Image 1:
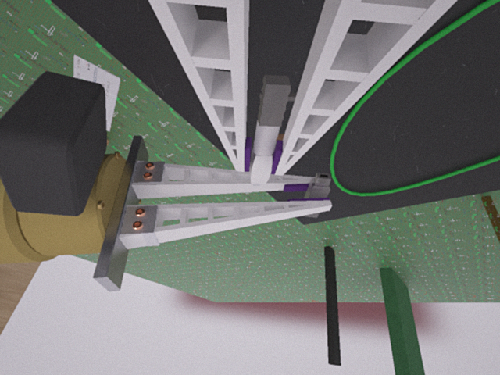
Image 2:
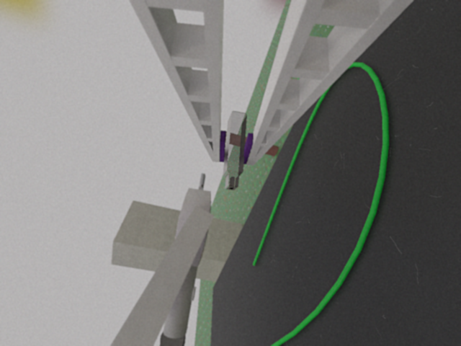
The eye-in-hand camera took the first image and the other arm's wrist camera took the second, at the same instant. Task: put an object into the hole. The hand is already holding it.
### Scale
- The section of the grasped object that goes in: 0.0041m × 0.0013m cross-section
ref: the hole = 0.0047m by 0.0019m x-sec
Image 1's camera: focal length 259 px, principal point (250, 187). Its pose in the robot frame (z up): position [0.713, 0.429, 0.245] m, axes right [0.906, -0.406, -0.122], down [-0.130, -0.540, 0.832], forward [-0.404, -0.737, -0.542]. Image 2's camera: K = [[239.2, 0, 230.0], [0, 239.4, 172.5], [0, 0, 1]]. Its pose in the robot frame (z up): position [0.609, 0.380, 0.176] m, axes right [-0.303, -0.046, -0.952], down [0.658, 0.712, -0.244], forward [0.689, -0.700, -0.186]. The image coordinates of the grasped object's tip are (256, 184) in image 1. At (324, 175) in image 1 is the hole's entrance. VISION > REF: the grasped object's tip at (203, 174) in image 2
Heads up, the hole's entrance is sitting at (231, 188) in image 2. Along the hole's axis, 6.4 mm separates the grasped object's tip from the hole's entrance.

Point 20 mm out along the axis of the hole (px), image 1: (335, 150)
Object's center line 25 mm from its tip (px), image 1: (263, 152)
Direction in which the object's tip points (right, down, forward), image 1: [-0.10, 0.57, 0.81]
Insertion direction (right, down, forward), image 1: [-0.06, 0.62, 0.78]
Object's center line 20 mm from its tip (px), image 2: (191, 241)
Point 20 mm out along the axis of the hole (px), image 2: (228, 231)
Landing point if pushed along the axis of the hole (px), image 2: (205, 155)
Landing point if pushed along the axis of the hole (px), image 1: (255, 192)
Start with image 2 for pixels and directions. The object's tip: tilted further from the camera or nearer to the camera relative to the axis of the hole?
Nearer
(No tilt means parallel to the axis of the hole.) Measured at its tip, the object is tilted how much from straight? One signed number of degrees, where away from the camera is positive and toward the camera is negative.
-2°
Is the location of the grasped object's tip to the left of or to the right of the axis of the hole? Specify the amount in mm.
Left, 10.9 mm
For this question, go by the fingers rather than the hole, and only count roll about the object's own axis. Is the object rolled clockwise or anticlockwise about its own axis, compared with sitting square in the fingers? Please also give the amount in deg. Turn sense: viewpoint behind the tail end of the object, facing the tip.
Unclear from this view: probably between 17 deg clockwise and 17 deg anticlockwise. I'd look again from closer, or from another side.
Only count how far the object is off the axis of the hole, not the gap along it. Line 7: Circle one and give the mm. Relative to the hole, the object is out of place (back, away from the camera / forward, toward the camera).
Forward, toward the camera, 41.0 mm
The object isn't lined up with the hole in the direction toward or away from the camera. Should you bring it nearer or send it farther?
Farther
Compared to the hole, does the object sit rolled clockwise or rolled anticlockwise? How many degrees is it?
Can't tell exactly from this view: somewhere between 5 deg clockwise and 29 deg anticlockwise. A closer look or another angle would help.
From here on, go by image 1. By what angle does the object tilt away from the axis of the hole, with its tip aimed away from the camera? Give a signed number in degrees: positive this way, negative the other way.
3
